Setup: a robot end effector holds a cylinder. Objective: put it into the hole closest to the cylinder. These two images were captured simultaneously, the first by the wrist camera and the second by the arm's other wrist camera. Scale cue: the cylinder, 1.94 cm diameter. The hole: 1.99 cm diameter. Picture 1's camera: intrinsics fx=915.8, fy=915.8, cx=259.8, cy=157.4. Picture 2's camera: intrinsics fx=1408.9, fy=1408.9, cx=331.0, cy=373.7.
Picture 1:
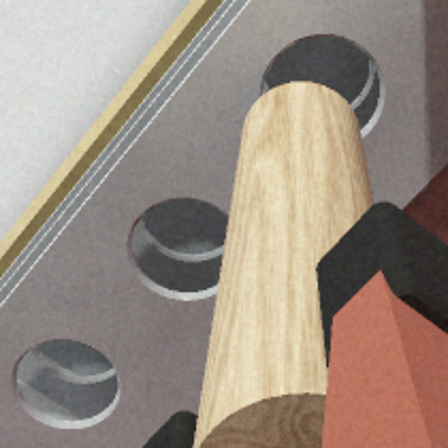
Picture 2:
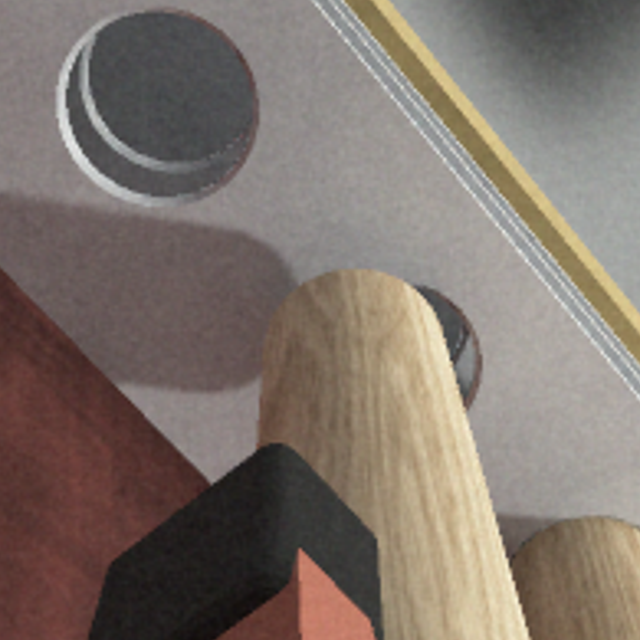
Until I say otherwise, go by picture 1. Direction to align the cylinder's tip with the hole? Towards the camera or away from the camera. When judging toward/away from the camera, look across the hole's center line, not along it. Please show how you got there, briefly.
Picture 1: tip at (301, 138), hole at (322, 95)
Picture 2: tip at (353, 355), hole at (388, 368)
Let g be the gap along the axis, d the offset away from picture 1's camera, and s the offset to the right in picture 1
s ≈ -4.6 mm
In picture 1 it looks 6.3 mm out along the axis: 0.33 g + 0.94 d + 0.04 s = 6.3
In picture 2 it looks -1.7 mm out along the axis: 0.39 g - 0.13 d + 0.91 s = -1.7
Solving: g = 7.8 mm, d = 4.2 mm
Answer: Towards

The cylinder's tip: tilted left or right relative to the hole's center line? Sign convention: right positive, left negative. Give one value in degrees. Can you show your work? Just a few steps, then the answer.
Tip at (301, 138)
50 mm back along its center line: (303, 295)
If it were straight, that would be at (319, 301)
The difference has a component of 14.6 px left
At about 8.84 px/mm, that's 14.6 / 8.84 = 1.7 mm
Its tail end leans asin(1.7 / 50) = 2° that way, so its tip points right
Answer: 2

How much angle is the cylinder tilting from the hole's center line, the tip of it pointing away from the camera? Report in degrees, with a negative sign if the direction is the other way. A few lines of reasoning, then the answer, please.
Tip at (301, 138)
50 mm back along its center line: (303, 295)
If it were straight, that would be at (319, 301)
The difference has a component of 7.7 px towards the camera
At about 7.62 px/mm, that's 7.7 / 7.62 = 1.0 mm
Its tail end leans asin(1.0 / 50) = 1° that way, so its tip points away from the camera
Answer: 1

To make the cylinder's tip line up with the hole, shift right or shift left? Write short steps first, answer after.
Tip at (301, 138), hole at (322, 95)
Gap along the axis ≈ 7.8 mm
Pushed straight in, it lands at (299, 121)
Its miss has a component of 26.8 px left
Scale that way ≈ 5.88 px/mm
Offset = 26.8 / 5.88 = 4.6 mm
Answer: Right

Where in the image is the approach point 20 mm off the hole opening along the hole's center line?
(330, 138)

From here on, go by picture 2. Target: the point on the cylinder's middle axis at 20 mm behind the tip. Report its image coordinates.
(361, 429)

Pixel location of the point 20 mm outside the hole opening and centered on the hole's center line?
(395, 445)

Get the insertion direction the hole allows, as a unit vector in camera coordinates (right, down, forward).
[0.00, -0.39, 0.92]

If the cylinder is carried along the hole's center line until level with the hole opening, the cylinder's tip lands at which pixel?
(352, 329)
